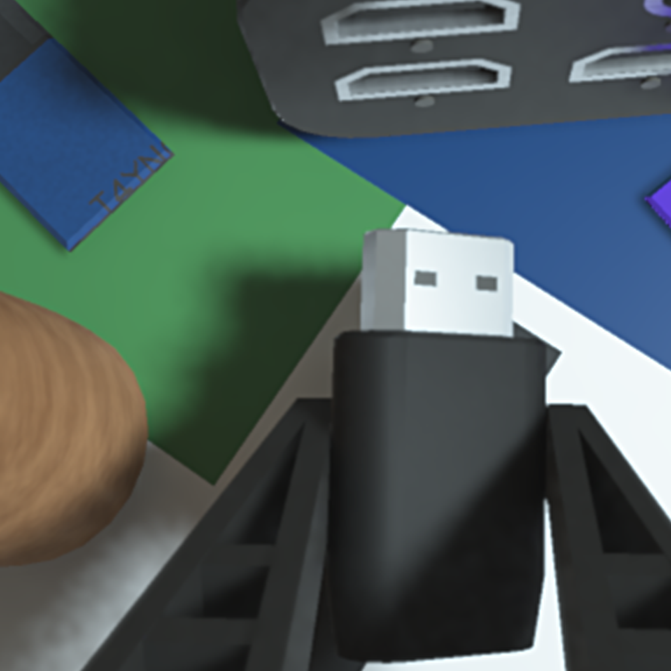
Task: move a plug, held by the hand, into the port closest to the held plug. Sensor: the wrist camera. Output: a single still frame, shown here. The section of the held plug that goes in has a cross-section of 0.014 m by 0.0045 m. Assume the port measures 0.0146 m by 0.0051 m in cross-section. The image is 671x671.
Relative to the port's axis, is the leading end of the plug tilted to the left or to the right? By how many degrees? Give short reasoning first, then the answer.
Leading end at (444, 235)
30 mm back along its center line: (438, 582)
If it were straight, that would be at (475, 585)
The difference has a component of 37.0 px to the left
At about 11.88 px/mm, that's 37.0 / 11.88 = 3.1 mm
Its tail end leans asin(3.1 / 30) = 6° that way, so its leading end points to the right
Answer: 6 deg right
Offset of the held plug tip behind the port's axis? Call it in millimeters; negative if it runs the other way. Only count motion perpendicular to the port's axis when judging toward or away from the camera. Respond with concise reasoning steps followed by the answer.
Leading end at (444, 235), port at (423, 78)
Gap along the axis ≈ 16.8 mm
Pushed straight in, it lands at (429, 62)
Its miss has a component of 15.6 px toward the viewer
Scale that way ≈ 4.13 px/mm
Offset = 15.6 / 4.13 = 3.8 mm
Answer: -3.8
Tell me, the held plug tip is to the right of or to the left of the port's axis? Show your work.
Leading end at (444, 235), port at (423, 78)
Gap along the axis ≈ 16.8 mm
Pushed straight in, it lands at (429, 62)
Its miss has a component of 7.8 px to the right
Scale that way ≈ 10.5 px/mm
Offset = 7.8 / 10.5 = 0.7 mm
Answer: Right
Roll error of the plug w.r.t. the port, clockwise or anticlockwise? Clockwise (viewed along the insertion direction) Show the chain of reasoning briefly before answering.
Across its leading end, its midline runs from (374, 228) to (510, 242)
Matched to the port, that would run from (366, 234) to (522, 237)
So it's rolled about 29° clockwise
Answer: Clockwise
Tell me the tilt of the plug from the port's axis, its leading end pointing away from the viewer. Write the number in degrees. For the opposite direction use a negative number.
-6
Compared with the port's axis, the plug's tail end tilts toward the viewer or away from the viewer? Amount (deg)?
6 deg away
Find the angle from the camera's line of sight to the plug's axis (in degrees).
81
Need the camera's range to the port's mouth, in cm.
11.2 cm
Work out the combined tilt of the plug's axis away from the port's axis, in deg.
9
